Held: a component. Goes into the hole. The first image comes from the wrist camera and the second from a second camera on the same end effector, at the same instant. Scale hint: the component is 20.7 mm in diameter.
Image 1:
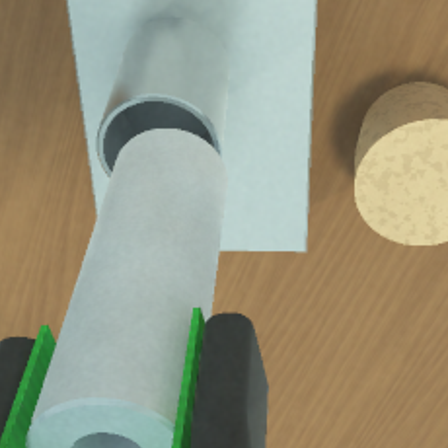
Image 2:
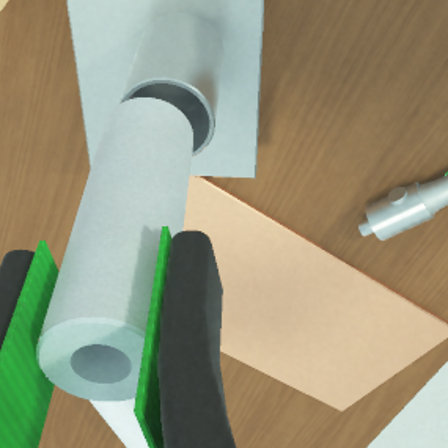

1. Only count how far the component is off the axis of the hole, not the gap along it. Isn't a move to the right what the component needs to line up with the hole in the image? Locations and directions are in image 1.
No

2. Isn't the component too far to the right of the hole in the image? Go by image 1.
Yes

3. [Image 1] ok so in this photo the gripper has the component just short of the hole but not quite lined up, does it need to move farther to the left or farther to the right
farther to the left
